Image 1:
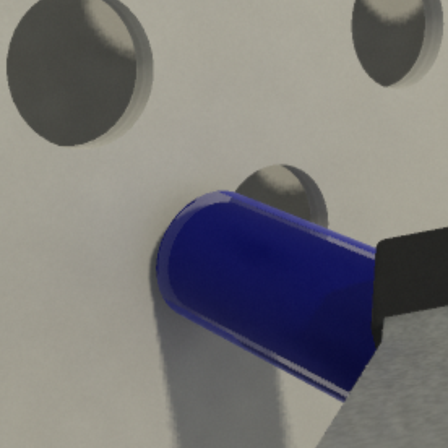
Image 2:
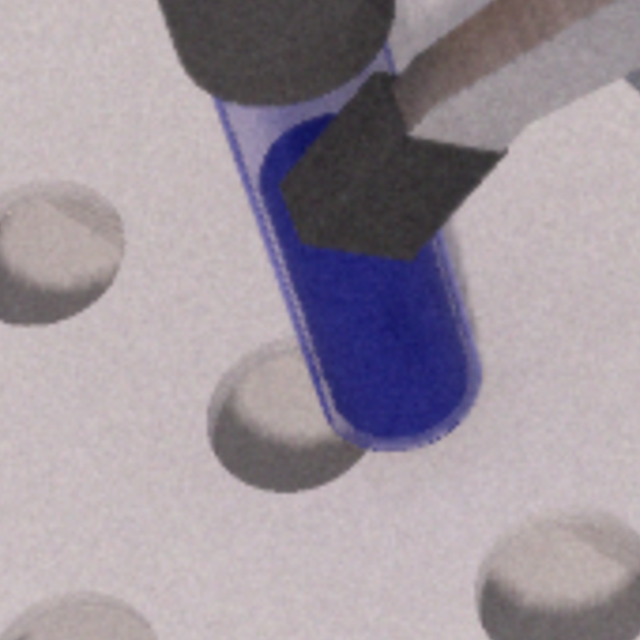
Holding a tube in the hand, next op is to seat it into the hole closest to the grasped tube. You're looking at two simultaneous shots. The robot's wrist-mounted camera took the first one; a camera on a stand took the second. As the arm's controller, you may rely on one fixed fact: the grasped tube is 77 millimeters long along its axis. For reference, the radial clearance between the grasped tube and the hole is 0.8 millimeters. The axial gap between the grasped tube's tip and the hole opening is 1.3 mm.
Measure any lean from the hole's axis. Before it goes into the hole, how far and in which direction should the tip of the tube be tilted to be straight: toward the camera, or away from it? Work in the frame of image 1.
4° away from the camera
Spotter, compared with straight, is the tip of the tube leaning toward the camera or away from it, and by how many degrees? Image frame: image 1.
Toward the camera, 4°
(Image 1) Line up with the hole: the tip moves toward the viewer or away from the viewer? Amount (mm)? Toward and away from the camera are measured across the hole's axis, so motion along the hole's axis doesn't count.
away, 12.6 mm
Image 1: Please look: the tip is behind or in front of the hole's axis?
in front
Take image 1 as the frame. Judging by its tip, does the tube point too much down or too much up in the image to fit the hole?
up
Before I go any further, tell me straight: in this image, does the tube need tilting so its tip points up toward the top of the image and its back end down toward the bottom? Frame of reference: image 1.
No
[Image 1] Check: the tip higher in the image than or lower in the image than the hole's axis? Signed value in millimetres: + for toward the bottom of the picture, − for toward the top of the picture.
5.9
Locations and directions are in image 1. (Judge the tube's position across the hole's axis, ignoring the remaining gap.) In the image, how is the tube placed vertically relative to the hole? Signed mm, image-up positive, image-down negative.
-5.9 mm
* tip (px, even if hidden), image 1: (209,253)
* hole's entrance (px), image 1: (276,232)
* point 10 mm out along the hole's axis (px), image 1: (316,241)
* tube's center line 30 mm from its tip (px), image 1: (342,315)
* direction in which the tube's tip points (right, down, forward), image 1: [-0.71, -0.26, 0.65]
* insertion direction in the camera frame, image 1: [-0.70, -0.14, 0.70]
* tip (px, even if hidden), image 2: (402,388)
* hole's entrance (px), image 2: (293,413)
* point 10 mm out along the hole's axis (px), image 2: (278,374)
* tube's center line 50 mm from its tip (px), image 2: (319,129)
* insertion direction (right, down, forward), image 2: [0.16, 0.47, 0.87]
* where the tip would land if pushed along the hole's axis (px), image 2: (404,393)
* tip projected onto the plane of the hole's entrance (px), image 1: (204,252)
